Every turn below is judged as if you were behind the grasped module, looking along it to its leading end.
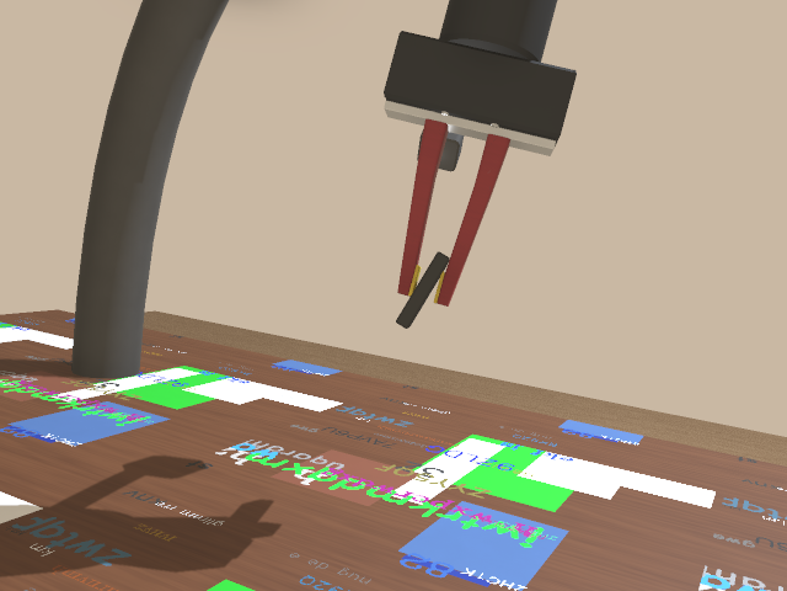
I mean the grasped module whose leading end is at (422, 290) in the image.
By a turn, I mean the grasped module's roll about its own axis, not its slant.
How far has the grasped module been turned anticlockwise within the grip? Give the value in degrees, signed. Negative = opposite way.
16
